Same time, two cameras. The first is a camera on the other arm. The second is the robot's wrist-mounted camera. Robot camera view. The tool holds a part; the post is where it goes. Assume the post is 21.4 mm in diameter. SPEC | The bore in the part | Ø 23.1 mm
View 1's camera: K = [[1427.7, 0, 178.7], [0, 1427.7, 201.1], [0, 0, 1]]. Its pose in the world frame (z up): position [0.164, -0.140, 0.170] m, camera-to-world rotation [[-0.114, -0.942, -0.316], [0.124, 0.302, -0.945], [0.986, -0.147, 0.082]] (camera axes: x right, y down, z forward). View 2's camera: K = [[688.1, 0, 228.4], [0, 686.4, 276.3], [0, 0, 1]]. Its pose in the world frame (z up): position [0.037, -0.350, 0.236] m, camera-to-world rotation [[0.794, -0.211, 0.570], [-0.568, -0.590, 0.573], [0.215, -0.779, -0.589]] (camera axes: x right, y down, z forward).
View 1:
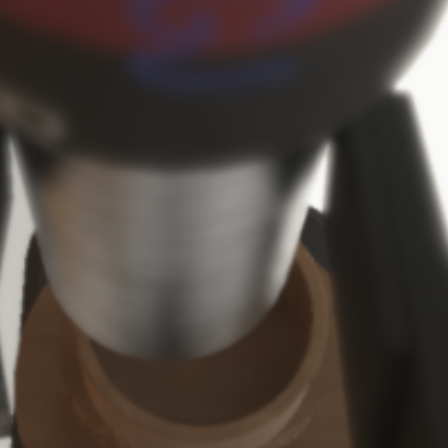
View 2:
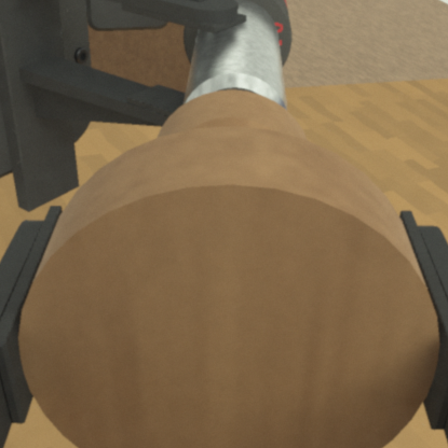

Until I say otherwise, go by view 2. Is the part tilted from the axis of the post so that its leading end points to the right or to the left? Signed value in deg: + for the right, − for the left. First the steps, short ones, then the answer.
Leading end at (231, 165)
30 mm back along its center line: (230, 270)
If it were straight, that would be at (227, 270)
The difference has a component of 2.4 px to the right
At about 7.67 px/mm, that's 2.4 / 7.67 = 0.3 mm
Its tail end leans asin(0.3 / 30) = 1° that way, so its leading end points to the left
=> -1
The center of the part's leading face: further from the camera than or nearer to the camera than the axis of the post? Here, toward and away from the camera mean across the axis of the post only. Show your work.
View 2: leading end at (231, 165), post at (234, 130)
View 1: leading end at (200, 313), post at (166, 246)
Let g be the gap along the axis, d the offset away from view 2's camera, and s the offset to the right in view 2
s ≈ -0.3 mm
In view 2 it looks 5.7 mm out along the axis: 0.41 g + 0.91 d = 5.7
In view 1 it looks 3.6 mm across the axis (right is positive): -1.0 d = 3.6
Solving: g = 21.9 mm, d = -3.6 mm
=> Nearer
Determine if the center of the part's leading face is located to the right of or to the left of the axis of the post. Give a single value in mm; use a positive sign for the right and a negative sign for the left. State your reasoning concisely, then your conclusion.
Leading end at (231, 165), post at (234, 130)
Gap along the axis ≈ 22.4 mm
Pushed straight on, it lands at (233, 112)
Its miss has a component of 1.6 px to the left
Scale that way ≈ 5.17 px/mm
Offset = 1.6 / 5.17 = 0.3 mm
=> -0.3
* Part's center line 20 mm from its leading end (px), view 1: (195, 355)
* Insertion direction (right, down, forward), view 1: [0.02, -0.32, -0.95]
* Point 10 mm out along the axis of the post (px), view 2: (233, 153)
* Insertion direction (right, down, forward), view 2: [0.02, -0.59, 0.81]
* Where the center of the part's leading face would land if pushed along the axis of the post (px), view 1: (208, 250)
